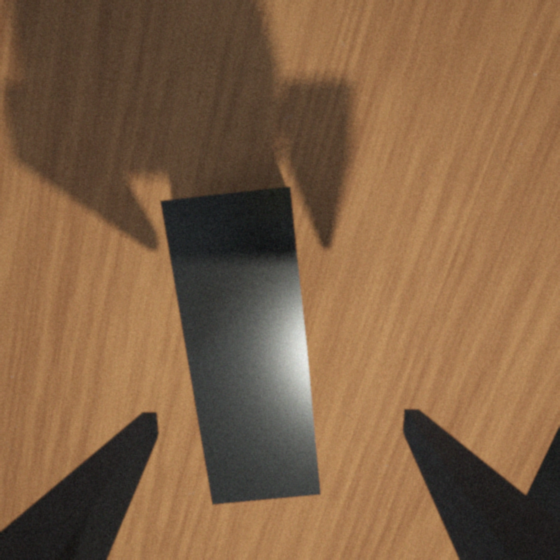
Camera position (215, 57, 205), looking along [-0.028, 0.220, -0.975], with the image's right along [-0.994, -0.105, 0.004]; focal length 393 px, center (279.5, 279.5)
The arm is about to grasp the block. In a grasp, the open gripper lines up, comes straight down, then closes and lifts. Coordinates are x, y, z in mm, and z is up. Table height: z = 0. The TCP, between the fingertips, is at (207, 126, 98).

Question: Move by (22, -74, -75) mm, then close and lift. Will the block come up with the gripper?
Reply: No
